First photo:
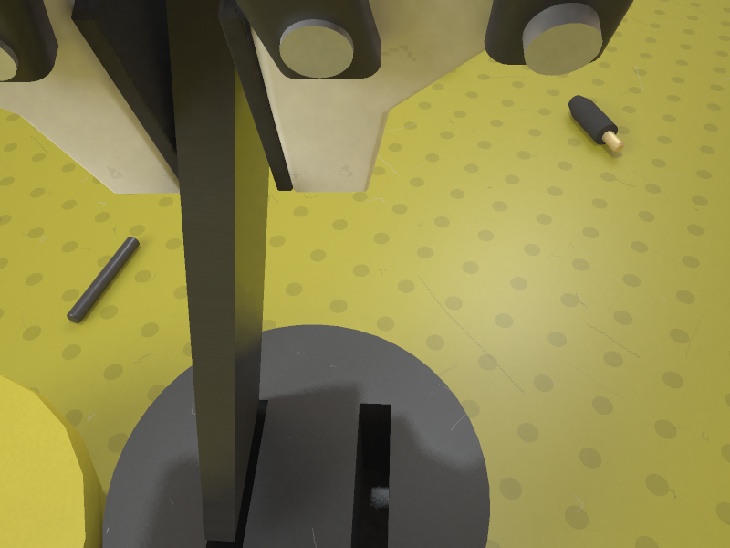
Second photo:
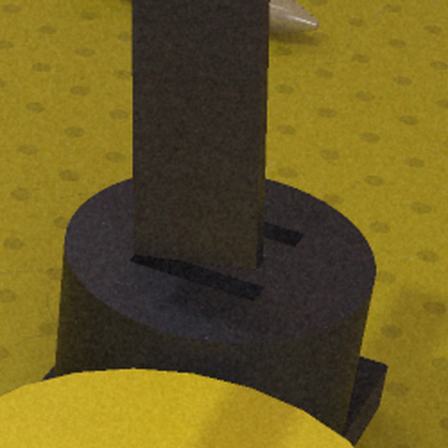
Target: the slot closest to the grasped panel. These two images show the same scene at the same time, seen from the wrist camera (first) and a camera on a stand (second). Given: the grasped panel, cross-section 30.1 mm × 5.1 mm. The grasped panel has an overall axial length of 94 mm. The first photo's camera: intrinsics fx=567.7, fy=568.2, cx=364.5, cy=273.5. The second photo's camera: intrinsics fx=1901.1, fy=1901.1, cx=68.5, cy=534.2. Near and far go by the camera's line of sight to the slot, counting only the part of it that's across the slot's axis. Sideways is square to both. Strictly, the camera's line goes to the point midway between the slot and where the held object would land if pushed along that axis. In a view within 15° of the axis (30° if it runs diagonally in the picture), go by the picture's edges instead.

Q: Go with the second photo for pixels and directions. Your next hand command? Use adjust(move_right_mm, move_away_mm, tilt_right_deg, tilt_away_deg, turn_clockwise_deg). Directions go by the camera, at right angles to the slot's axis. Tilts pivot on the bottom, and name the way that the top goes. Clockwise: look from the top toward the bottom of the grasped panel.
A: adjust(0.1, 0.0, 7, -12, 2)
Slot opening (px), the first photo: [238, 472]
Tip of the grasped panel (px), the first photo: [234, 463]
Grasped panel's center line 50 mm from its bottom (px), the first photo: [234, 264]
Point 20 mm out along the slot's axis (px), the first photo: [216, 427]
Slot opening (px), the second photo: [196, 274]
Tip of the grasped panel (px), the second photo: [197, 259]
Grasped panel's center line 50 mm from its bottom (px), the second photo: [199, 44]
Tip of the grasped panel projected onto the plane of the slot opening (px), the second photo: [195, 273]
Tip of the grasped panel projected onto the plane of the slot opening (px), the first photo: [238, 471]
